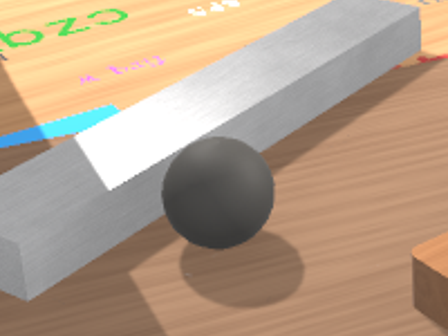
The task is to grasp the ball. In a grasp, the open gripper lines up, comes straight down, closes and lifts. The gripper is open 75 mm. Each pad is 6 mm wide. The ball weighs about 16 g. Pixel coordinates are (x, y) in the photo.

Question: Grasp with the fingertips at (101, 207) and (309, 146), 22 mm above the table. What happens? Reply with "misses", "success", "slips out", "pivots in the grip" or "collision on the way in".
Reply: success
